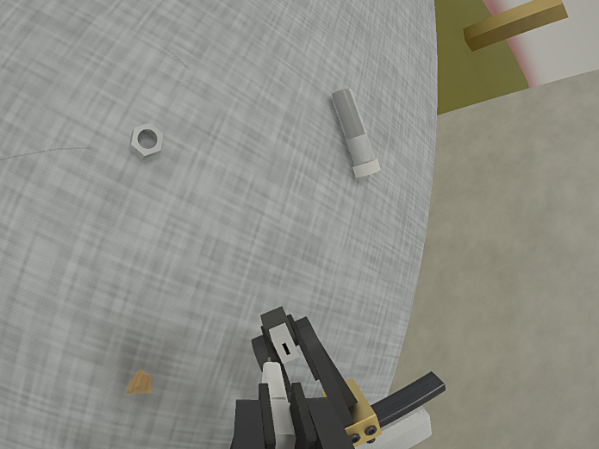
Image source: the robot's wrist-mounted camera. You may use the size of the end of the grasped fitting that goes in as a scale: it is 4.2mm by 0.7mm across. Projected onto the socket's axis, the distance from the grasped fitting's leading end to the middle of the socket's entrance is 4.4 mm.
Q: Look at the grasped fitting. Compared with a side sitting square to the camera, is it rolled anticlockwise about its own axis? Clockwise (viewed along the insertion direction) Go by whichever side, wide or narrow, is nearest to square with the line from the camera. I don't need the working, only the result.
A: no
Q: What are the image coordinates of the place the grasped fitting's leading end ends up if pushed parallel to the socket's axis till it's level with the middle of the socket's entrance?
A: [267, 356]
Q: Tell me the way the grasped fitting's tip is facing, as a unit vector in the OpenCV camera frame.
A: [-0.05, -0.03, 1.00]
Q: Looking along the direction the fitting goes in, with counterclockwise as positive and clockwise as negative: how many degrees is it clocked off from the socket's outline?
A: -27°
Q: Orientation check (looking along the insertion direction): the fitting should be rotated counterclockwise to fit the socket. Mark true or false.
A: True
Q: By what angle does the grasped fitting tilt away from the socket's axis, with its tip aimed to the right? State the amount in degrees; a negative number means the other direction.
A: 2
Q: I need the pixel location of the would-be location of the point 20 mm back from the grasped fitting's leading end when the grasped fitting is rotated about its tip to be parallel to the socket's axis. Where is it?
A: [276, 397]
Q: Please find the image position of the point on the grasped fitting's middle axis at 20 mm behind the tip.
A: [273, 397]
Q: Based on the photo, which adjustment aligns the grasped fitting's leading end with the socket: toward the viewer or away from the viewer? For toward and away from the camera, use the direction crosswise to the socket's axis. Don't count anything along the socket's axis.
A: toward
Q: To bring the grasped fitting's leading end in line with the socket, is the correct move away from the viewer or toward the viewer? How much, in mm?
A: 1 mm toward
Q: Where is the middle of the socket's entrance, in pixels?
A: [286, 349]
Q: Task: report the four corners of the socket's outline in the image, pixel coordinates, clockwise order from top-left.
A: [281, 344], [285, 342], [290, 353], [286, 355]
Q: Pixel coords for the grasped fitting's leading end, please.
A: [268, 362]
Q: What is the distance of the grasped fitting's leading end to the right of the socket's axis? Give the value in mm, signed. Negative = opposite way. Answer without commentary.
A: -7
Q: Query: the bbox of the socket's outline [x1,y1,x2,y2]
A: [281, 342, 290, 355]
